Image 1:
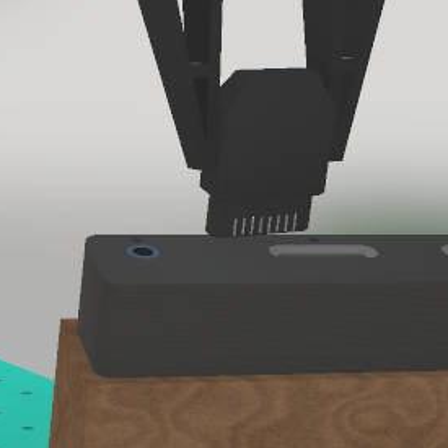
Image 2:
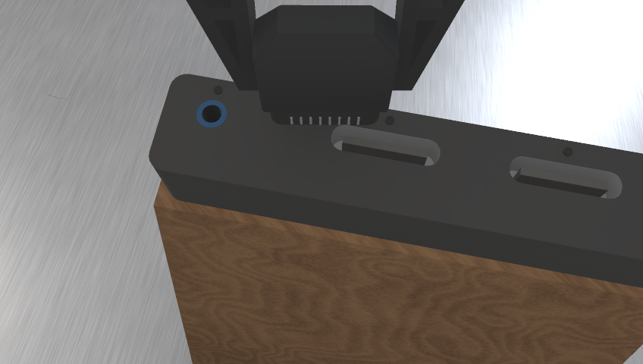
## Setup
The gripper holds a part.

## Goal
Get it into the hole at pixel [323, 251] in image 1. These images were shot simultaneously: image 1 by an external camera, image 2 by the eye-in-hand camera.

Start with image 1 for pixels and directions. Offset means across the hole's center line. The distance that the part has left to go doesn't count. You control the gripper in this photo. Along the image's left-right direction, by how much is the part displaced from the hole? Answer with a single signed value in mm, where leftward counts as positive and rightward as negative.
+14 mm

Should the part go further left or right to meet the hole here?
right

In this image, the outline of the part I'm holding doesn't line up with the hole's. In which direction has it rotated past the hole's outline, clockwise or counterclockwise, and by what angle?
Counterclockwise, 11°.

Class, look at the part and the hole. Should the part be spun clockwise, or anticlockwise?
clockwise

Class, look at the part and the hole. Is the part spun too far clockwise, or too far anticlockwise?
anticlockwise

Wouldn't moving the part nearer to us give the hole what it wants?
No

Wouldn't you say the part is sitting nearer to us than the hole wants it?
Yes
